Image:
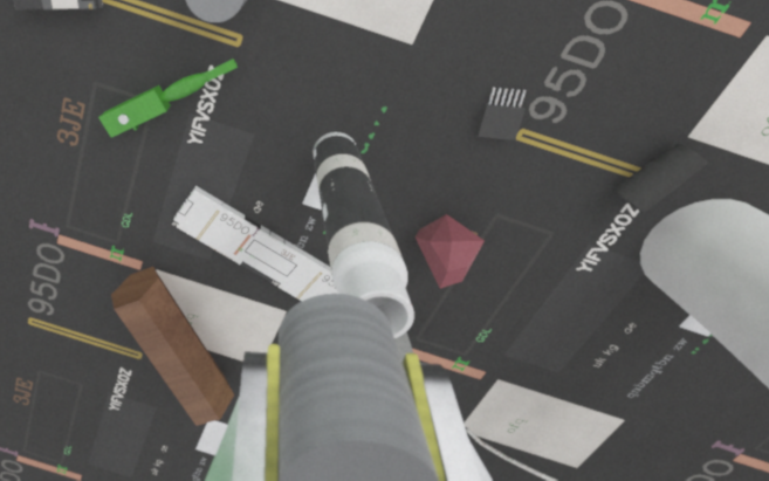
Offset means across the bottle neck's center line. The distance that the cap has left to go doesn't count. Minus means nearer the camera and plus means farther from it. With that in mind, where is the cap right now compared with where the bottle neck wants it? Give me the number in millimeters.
-18.2 mm
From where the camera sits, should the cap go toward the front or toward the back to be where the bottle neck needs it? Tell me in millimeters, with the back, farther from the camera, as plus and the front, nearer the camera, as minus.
+18.2 mm
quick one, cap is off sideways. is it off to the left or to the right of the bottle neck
to the left
